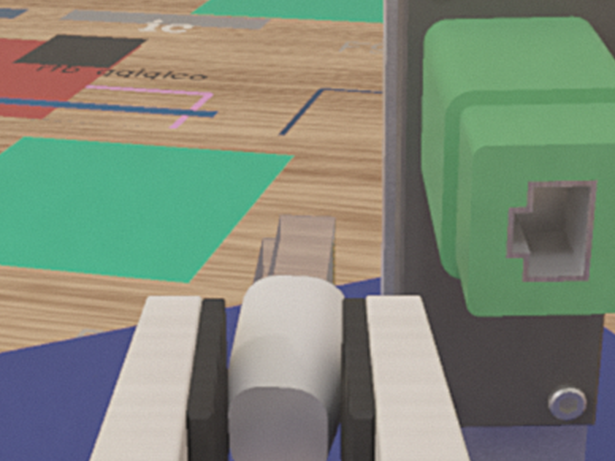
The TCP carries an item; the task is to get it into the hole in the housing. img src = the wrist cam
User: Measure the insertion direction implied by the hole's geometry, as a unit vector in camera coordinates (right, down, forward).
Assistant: [0.01, -0.48, 0.88]
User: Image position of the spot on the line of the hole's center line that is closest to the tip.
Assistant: (564, 245)
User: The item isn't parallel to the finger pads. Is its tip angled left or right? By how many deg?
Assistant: right, 5°
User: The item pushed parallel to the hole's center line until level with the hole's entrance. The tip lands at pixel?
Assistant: (308, 241)
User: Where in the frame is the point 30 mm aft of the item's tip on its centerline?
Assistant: (282, 409)
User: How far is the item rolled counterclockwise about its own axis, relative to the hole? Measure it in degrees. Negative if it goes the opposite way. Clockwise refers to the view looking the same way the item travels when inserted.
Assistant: -1
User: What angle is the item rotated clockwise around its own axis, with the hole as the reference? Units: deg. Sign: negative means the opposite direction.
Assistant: 1
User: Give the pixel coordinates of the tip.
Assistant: (308, 255)
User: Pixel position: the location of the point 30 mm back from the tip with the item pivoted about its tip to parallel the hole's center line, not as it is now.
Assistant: (309, 368)
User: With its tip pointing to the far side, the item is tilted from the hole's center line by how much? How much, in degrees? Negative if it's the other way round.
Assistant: -8
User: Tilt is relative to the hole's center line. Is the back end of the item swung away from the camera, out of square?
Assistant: Yes
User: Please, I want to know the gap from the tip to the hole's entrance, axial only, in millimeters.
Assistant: 4.4 mm
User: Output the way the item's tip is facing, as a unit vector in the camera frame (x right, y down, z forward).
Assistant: [0.10, -0.62, 0.78]
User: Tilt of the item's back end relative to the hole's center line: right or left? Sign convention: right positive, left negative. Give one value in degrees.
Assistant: -8
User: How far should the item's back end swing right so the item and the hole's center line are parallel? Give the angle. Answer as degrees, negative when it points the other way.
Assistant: 8
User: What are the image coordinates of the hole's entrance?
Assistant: (558, 232)
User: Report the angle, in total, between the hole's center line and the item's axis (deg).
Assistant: 11°
